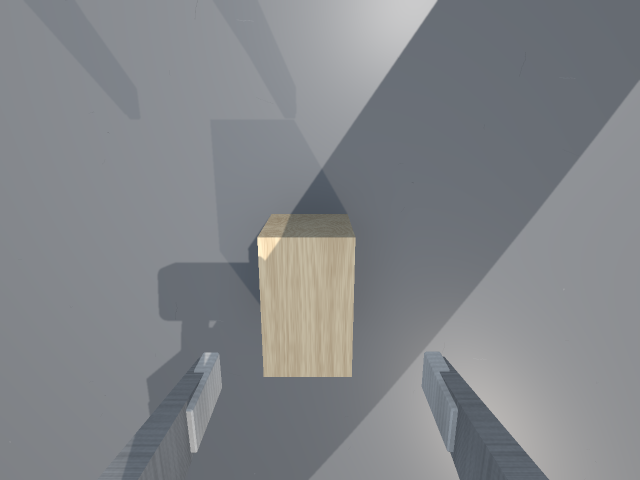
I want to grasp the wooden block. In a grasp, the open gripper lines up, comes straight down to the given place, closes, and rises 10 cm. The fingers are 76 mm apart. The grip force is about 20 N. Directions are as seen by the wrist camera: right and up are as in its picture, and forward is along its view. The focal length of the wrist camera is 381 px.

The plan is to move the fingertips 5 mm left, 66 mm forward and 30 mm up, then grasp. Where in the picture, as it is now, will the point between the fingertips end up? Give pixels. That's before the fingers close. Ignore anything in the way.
[311, 273]

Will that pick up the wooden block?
Yes.
